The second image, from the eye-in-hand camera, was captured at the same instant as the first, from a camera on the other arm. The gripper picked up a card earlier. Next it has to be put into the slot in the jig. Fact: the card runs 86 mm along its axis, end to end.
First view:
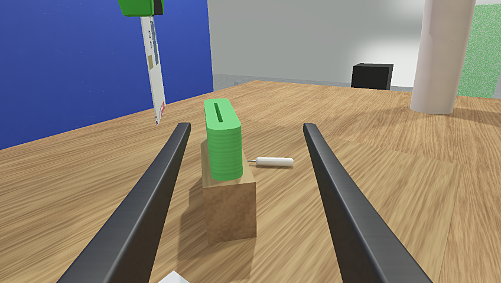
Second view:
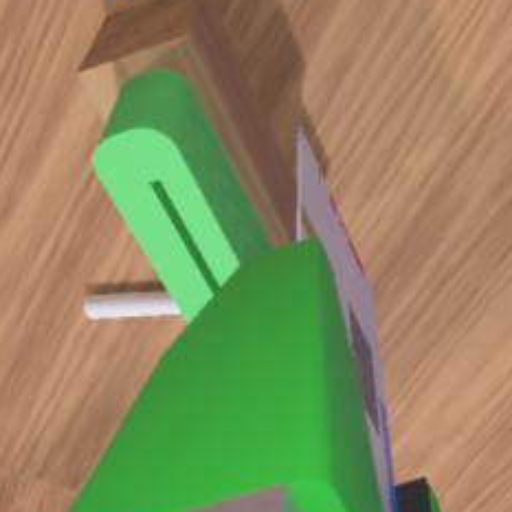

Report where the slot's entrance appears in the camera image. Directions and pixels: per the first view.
(217, 111)

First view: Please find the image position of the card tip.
(161, 114)

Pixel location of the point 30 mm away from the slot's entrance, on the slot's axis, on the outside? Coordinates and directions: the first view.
(215, 71)

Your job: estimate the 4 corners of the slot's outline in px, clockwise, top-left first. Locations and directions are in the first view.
(213, 103), (217, 103), (223, 122), (218, 122)

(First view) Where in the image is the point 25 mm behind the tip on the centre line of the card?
(156, 79)

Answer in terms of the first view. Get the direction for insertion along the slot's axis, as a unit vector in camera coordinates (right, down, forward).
[0.02, 0.94, 0.35]

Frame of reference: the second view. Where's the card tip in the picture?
(337, 212)

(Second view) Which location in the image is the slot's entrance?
(201, 263)

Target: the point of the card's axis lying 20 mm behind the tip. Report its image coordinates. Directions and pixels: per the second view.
(340, 257)

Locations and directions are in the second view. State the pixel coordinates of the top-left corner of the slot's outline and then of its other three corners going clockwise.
(149, 183), (159, 179), (247, 334), (237, 337)

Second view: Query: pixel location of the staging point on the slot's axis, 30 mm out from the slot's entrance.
(189, 337)

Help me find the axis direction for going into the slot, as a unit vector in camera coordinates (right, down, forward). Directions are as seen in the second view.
[-0.08, -0.55, 0.83]

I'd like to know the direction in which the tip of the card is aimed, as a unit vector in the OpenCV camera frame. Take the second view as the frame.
[-0.08, -0.55, 0.83]

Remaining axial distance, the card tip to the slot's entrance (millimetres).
1.5 mm

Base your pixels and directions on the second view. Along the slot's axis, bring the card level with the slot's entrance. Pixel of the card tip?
(337, 209)

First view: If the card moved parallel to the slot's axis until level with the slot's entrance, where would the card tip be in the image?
(162, 116)

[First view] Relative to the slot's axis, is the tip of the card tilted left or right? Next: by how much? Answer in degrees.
0.0°

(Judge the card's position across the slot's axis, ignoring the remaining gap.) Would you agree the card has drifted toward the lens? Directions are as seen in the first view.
Yes

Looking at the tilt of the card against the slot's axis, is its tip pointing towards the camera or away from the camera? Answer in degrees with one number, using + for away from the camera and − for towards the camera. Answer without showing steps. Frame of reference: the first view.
0.0

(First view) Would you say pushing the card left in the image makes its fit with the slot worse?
Yes

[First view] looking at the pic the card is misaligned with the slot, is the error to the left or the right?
to the left

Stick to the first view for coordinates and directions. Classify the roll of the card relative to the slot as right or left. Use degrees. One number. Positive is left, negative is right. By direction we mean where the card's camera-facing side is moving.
-0.5

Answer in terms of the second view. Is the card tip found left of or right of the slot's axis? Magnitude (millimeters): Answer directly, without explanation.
35.4 mm right

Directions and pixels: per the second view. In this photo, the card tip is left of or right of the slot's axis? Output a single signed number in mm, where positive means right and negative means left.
+35.4
